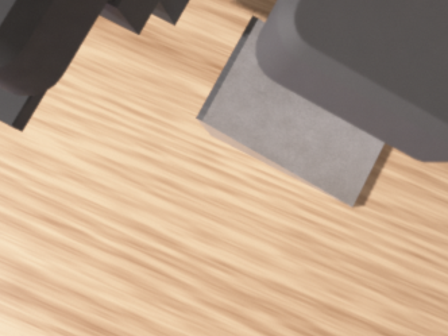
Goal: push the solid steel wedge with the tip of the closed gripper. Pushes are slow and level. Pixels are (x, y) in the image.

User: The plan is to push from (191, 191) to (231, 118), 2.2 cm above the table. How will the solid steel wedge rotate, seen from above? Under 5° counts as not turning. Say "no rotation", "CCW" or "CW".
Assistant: CW
